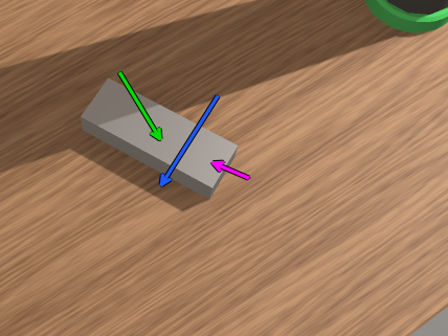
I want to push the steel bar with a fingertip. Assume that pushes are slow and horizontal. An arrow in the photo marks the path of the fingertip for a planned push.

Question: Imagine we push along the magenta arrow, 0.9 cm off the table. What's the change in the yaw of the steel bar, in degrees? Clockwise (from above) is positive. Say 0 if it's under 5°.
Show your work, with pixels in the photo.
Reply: The push goes from (248, 177) to (213, 163).
In the photo, it goes mostly left.
The center of mass is at (158, 137).
The push's line passes through the center of mass.
Pushing left, through the center of mass, slides it with almost no turn.
Answer: 0
